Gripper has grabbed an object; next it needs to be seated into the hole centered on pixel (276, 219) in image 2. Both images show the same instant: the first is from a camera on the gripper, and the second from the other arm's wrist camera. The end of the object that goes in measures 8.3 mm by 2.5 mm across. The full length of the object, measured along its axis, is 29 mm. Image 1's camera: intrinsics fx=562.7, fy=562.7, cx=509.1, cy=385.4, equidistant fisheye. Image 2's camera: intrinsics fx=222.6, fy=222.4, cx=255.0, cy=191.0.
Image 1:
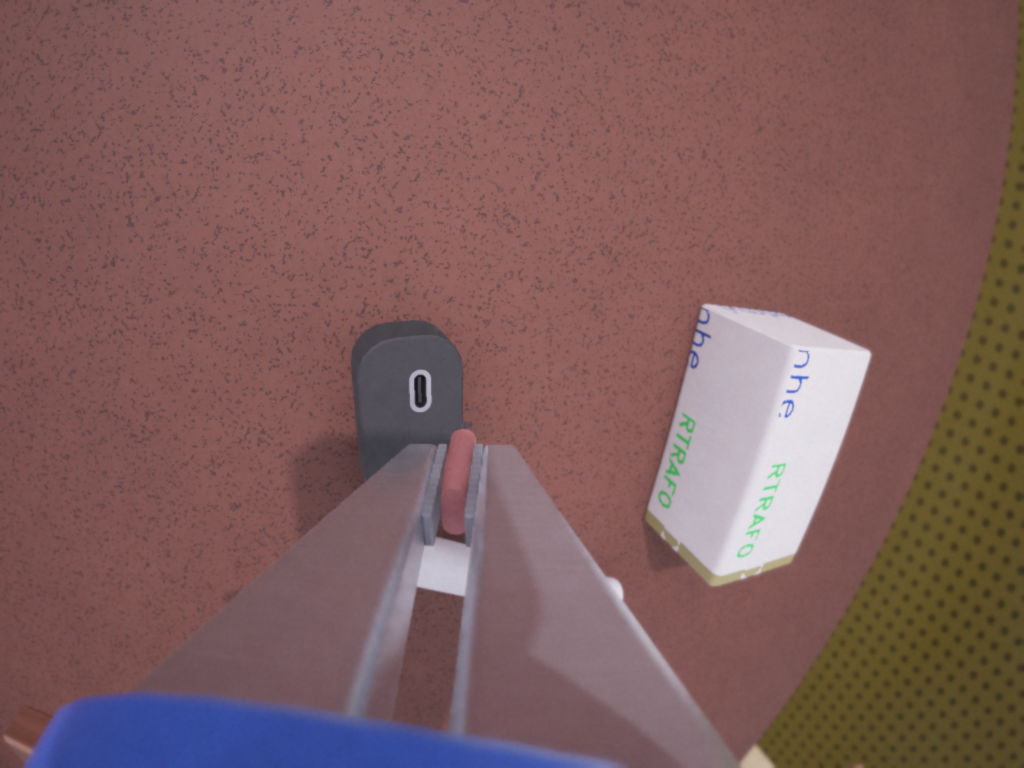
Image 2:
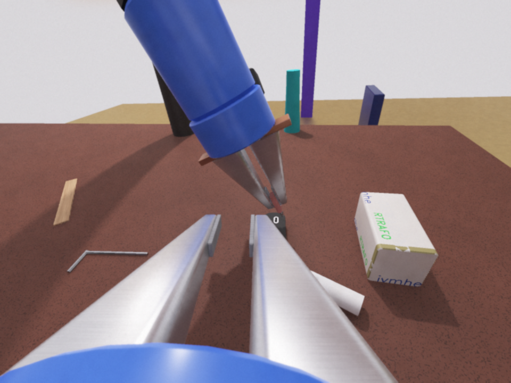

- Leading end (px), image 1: [467, 437]
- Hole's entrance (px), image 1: [420, 391]
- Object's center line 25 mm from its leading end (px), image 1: [456, 499]
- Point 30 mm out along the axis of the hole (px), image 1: [456, 450]
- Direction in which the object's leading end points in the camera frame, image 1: [0.01, -0.39, 0.92]
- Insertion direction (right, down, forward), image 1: [-0.37, -0.38, 0.85]
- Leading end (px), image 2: [282, 214]
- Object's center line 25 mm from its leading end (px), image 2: [273, 197]
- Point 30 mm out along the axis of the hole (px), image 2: [275, 199]
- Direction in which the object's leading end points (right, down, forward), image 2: [0.44, 0.76, 0.47]
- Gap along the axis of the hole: 14 mm
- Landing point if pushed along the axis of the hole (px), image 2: [282, 223]
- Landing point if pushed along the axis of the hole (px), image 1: [450, 411]
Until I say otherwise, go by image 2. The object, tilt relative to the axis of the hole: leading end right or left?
Right
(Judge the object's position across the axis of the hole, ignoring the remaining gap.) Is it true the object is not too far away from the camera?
Yes
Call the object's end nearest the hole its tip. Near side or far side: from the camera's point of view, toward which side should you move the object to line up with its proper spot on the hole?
Far side
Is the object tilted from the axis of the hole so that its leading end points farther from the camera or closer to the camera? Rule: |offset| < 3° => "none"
none
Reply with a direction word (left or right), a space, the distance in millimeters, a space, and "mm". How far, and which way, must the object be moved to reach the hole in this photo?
left 7 mm
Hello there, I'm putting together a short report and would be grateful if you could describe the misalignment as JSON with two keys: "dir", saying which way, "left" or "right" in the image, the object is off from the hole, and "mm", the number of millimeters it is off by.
{"dir": "right", "mm": 7}
